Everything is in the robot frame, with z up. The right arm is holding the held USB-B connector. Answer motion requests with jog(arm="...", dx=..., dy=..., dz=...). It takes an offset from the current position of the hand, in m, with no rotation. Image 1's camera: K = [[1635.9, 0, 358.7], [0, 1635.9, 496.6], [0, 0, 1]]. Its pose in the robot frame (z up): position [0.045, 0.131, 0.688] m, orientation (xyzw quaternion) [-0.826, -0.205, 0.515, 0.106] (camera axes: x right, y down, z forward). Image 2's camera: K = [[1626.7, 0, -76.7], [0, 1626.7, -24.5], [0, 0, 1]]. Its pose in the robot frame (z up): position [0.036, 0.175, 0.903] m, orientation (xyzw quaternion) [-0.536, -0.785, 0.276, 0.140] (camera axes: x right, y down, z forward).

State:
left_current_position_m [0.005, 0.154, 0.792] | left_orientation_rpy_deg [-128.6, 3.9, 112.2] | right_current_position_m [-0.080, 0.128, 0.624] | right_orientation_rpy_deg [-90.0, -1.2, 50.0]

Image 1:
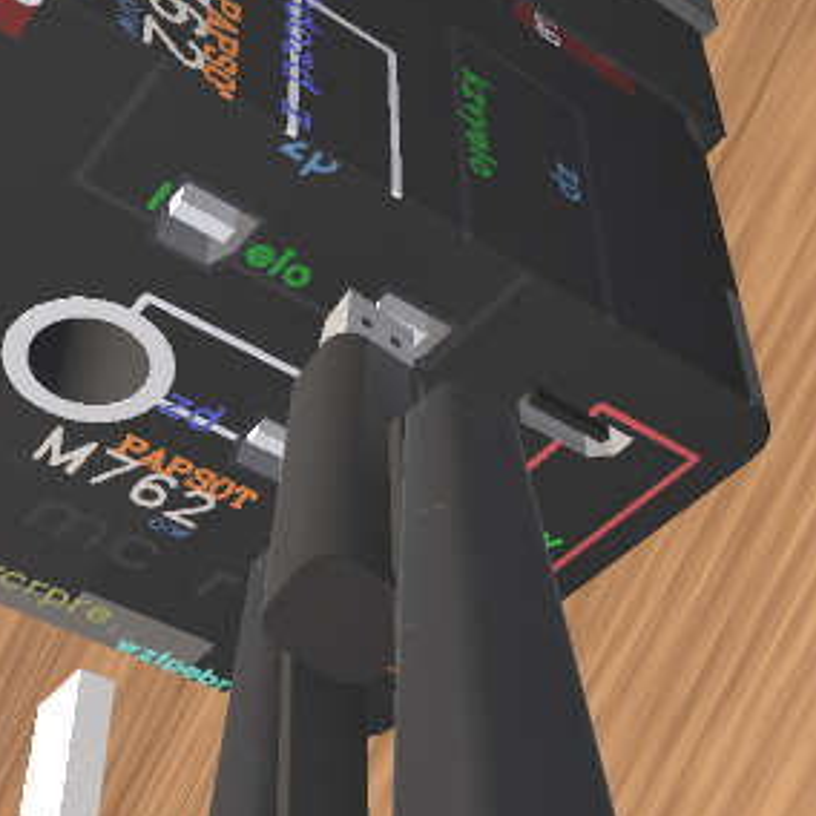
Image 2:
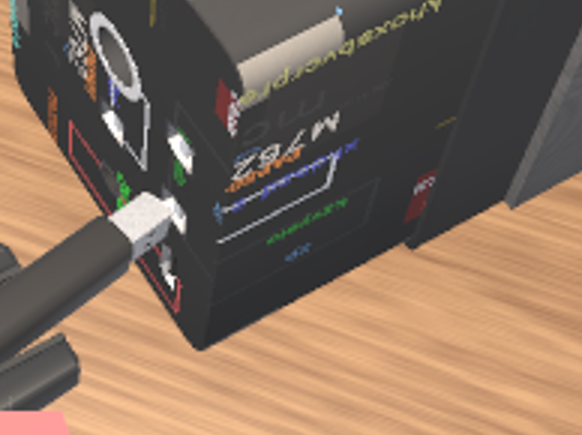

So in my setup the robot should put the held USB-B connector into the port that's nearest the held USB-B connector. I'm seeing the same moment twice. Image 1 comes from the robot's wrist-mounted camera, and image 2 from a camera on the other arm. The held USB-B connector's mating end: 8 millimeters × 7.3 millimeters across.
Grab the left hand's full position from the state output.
[0.005, 0.154, 0.792]
